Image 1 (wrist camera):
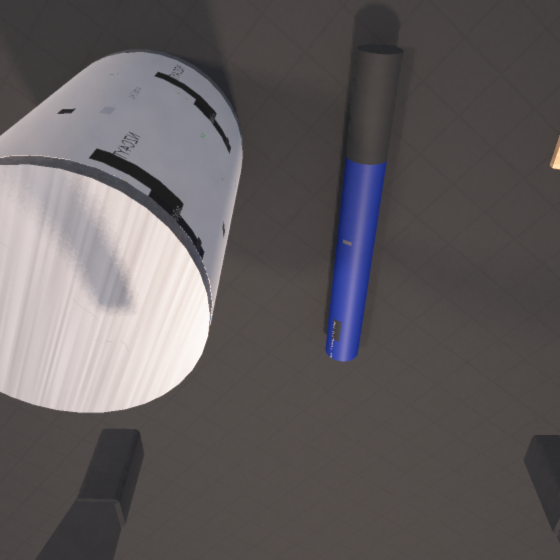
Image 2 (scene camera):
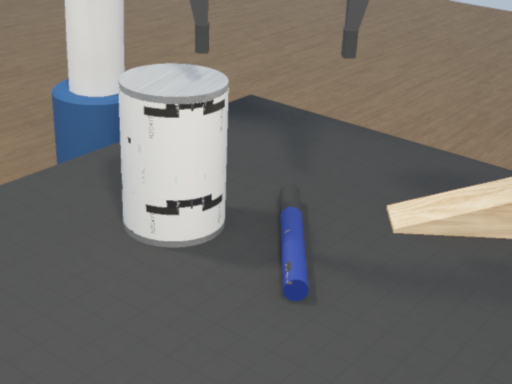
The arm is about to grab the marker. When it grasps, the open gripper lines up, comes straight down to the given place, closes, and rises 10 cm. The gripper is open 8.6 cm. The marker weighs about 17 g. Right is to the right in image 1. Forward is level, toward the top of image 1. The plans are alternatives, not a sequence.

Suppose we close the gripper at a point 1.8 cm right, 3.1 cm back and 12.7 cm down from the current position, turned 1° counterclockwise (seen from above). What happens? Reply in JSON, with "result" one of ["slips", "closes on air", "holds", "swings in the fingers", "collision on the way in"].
{"result": "holds"}

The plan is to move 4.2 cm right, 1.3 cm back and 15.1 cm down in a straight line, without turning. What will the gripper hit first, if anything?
The can

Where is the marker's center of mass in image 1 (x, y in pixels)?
(358, 223)

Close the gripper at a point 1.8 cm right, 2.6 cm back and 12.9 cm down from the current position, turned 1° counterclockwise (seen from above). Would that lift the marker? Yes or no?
Yes

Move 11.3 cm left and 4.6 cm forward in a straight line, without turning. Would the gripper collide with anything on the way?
No
